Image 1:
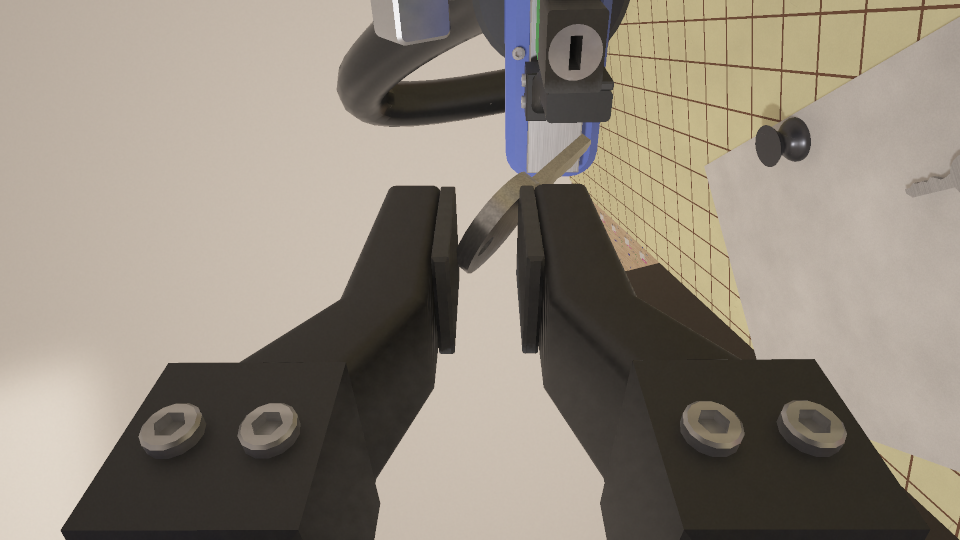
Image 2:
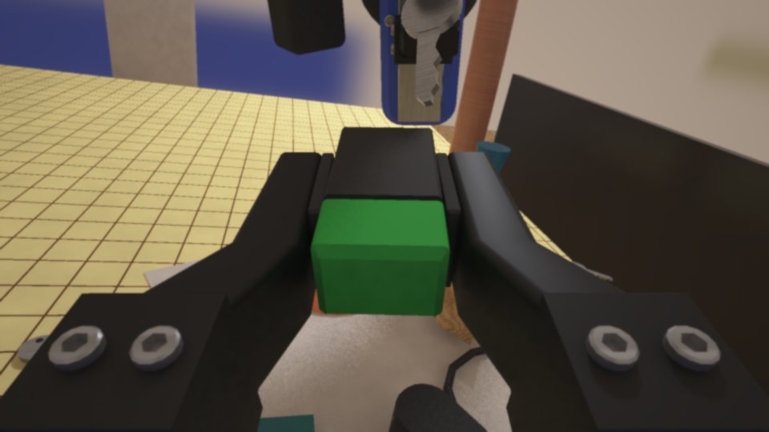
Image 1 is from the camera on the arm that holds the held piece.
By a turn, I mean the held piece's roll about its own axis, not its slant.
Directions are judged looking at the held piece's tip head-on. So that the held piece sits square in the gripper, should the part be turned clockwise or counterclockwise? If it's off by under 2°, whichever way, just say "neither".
Clockwise
